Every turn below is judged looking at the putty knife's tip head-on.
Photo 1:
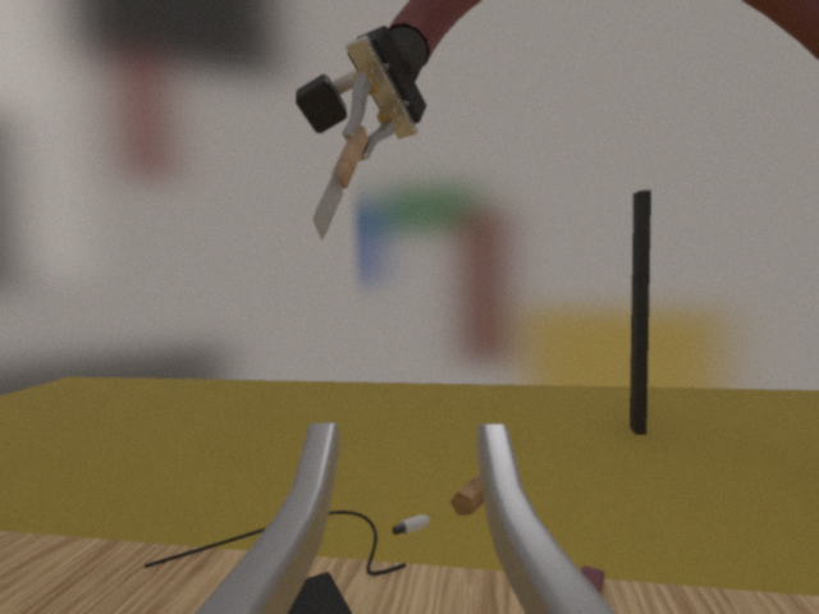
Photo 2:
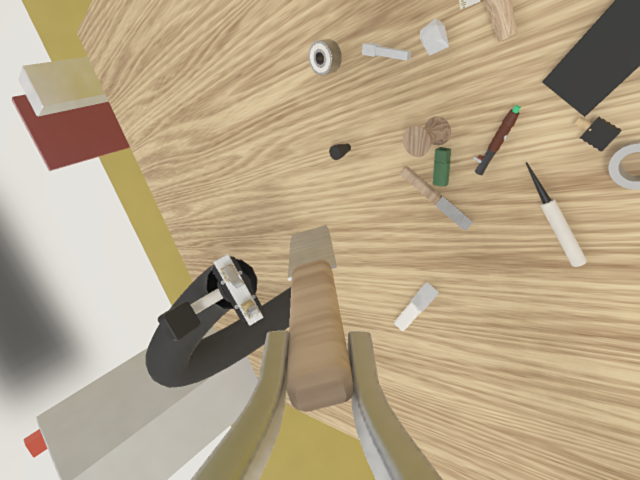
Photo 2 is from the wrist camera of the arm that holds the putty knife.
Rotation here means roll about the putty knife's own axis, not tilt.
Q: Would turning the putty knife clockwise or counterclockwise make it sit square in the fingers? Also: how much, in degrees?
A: Counterclockwise, 16°
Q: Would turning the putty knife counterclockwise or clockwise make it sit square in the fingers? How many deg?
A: Counterclockwise, 16°
